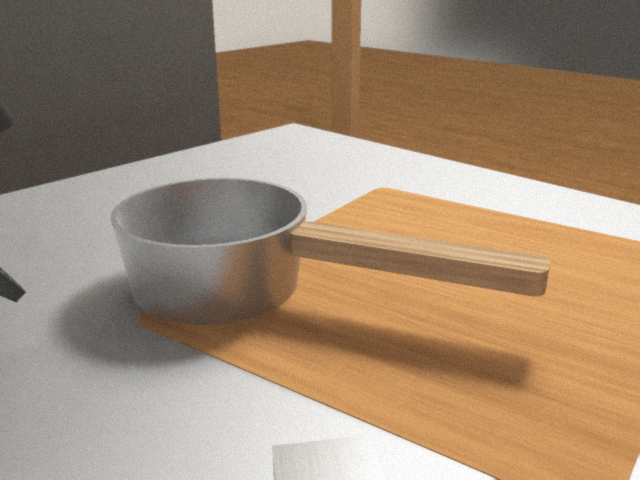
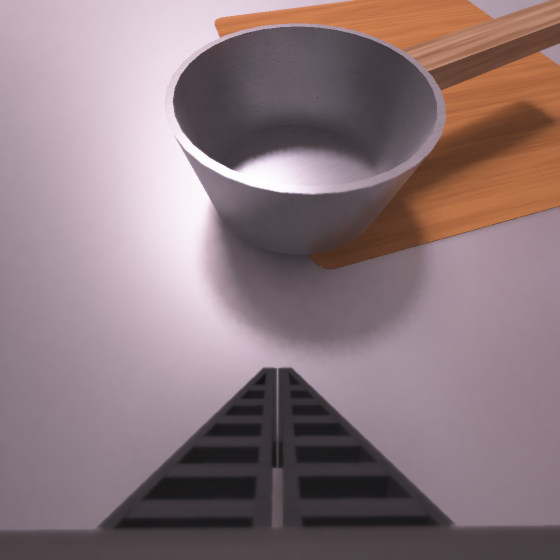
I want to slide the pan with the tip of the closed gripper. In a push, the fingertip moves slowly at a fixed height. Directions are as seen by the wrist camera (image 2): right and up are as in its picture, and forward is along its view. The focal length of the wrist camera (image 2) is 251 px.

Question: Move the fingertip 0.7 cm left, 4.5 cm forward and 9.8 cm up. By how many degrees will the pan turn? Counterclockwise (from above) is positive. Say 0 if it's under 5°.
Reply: -19

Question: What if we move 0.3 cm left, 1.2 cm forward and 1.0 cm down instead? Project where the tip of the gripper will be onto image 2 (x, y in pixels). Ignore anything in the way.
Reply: (269, 391)
